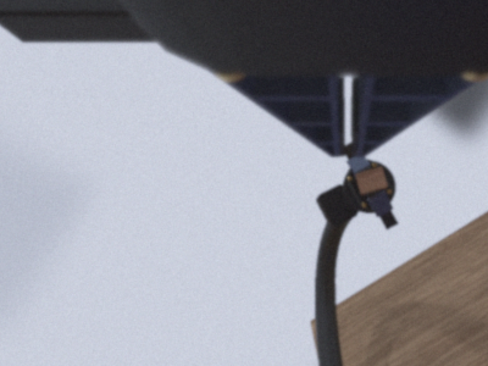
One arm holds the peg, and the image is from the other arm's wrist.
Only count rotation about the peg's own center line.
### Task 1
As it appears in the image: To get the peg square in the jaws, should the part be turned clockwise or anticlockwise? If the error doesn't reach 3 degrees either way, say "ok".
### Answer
anticlockwise
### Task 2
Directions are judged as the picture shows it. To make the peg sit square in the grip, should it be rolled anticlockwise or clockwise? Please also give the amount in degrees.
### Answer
13 degrees anticlockwise
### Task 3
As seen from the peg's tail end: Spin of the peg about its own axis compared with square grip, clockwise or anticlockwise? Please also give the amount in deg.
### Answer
13 degrees anticlockwise
